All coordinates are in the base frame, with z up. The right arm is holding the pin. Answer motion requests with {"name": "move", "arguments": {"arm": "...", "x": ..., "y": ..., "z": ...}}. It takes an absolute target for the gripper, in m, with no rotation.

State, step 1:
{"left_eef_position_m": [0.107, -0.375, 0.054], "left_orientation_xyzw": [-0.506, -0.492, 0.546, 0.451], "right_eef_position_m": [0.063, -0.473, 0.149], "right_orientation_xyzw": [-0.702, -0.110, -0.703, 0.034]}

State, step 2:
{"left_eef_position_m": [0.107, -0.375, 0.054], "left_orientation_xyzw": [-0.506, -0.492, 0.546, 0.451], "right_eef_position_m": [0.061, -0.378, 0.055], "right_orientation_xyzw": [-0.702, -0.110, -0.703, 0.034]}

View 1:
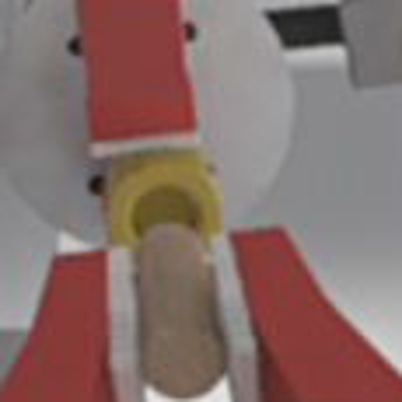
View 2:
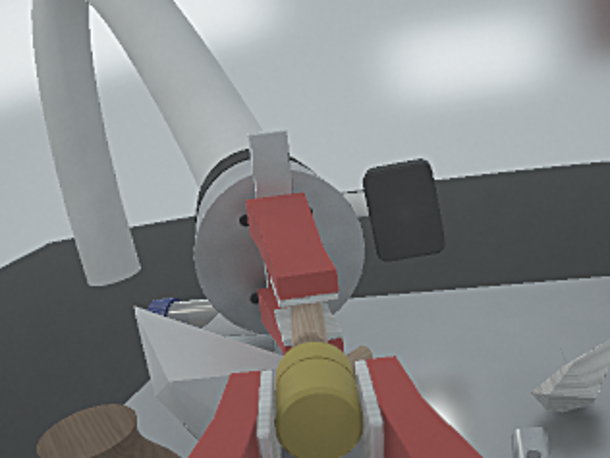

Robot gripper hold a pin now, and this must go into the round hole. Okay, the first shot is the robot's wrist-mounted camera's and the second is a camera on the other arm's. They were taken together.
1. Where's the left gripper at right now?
[0.107, -0.375, 0.054]

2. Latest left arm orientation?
[-0.506, -0.492, 0.546, 0.451]
